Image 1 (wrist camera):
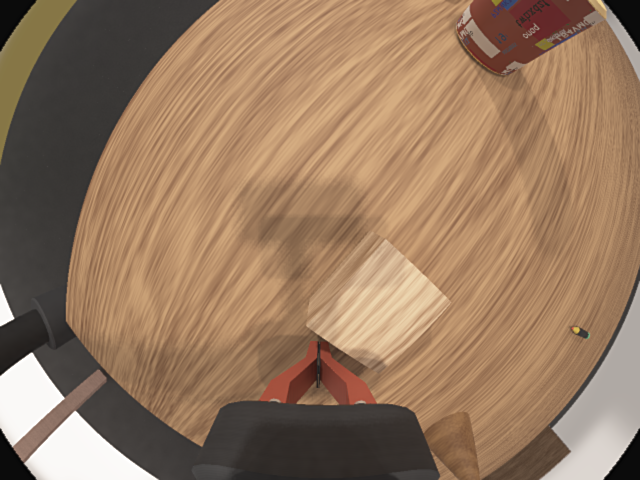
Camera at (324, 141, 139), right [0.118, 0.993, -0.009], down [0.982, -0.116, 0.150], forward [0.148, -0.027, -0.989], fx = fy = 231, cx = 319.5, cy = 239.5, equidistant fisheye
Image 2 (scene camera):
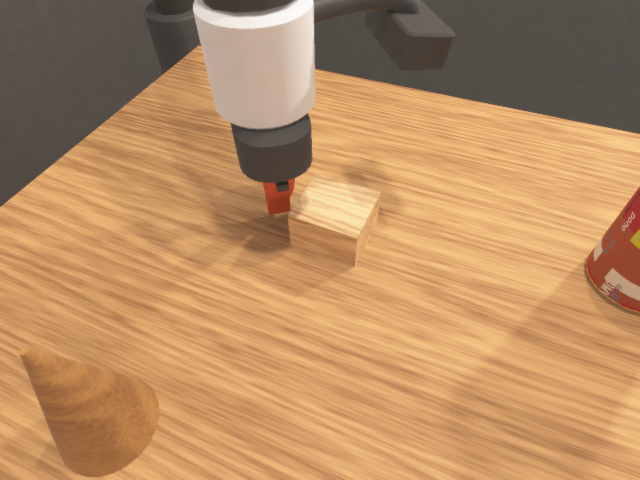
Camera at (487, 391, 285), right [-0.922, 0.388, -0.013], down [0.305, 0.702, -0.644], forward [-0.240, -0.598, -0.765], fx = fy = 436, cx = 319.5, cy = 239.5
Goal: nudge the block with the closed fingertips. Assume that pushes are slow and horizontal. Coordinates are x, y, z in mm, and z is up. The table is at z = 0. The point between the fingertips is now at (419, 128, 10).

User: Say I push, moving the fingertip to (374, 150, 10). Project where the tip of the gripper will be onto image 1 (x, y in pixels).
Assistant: (346, 288)

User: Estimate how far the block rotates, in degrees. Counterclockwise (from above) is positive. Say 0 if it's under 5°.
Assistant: -30

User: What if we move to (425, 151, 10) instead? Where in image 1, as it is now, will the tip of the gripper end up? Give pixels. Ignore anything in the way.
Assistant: (353, 354)

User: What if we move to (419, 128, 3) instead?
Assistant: (319, 347)
